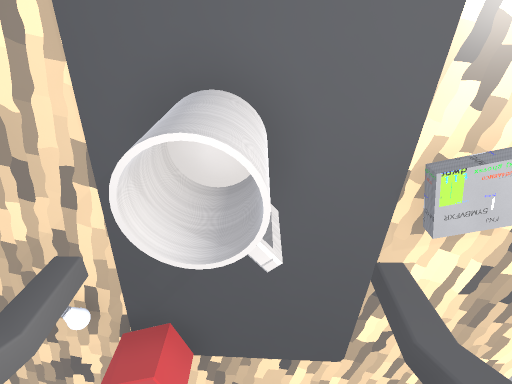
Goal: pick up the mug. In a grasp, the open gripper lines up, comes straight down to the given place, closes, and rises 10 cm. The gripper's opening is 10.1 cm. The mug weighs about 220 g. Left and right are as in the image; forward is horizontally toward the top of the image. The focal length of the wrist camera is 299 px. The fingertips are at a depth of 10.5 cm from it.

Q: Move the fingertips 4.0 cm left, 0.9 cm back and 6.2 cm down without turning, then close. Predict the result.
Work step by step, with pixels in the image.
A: Open fingertips: (74, 197) and (259, 200)
Their height above the table: 7.2 cm
Way in: a finger hits the mug at (262, 220).
Answer: A finger hits the mug on the way in.

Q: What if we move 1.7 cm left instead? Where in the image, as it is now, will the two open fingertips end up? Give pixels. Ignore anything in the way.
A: (37, 266) and (323, 271)

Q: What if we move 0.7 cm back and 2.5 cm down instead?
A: (119, 238) and (351, 242)

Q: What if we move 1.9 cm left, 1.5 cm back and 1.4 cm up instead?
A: (19, 329) and (320, 335)

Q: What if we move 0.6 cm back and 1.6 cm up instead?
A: (64, 318) and (385, 324)

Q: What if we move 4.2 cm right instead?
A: (204, 268) and (494, 273)

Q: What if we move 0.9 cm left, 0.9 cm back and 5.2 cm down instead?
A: (123, 208) and (319, 212)

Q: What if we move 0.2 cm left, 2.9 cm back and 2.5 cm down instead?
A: (125, 274) and (340, 278)

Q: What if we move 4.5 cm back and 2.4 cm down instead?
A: (135, 299) and (339, 303)
